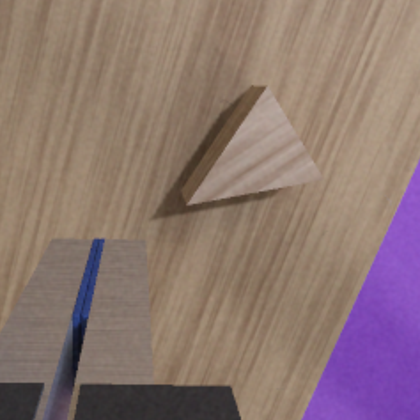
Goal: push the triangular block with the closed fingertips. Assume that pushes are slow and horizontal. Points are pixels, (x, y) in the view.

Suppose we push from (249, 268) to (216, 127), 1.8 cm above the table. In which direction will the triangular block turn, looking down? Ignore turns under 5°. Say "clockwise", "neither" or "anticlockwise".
clockwise
